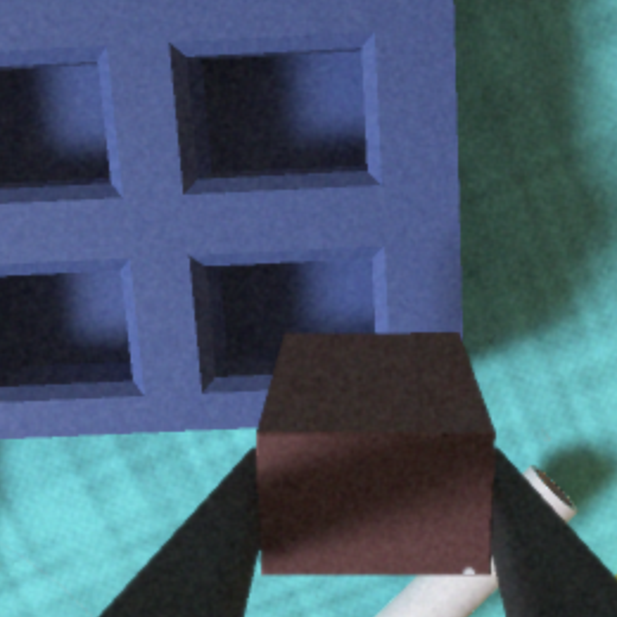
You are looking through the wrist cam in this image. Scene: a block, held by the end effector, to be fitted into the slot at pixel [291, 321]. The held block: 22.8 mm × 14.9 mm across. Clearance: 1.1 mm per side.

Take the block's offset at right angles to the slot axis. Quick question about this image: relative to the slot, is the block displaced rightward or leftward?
It's displaced rightward.

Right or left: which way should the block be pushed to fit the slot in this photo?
It should be pushed to the left.

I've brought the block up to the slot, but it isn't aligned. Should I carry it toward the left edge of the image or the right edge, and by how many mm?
The left edge, 12.4 mm

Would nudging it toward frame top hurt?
No

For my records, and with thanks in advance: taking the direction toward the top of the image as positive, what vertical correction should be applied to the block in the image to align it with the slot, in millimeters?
+4.6 mm

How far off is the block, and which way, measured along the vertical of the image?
4.6 mm toward the bottom

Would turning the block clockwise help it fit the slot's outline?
No.

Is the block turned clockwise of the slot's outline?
Yes.

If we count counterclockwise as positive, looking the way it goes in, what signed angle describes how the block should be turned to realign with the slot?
2.8°
